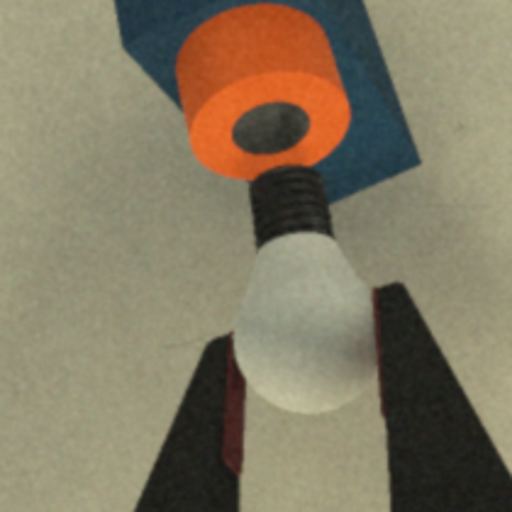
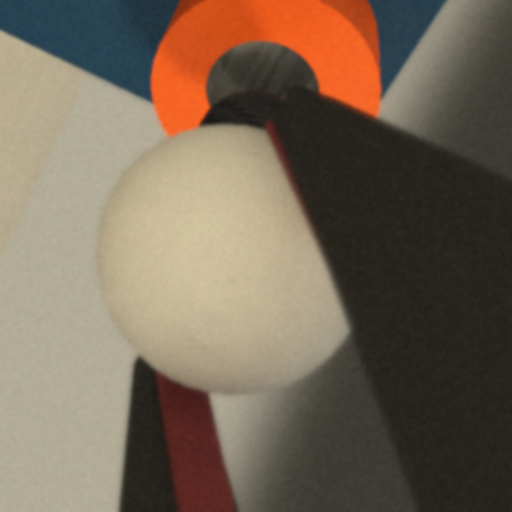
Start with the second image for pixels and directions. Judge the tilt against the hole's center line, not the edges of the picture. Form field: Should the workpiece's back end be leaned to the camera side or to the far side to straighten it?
The back end should be leaned 7° to the far side.

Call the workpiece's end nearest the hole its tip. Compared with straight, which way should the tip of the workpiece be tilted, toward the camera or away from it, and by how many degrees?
Toward the camera, 7°
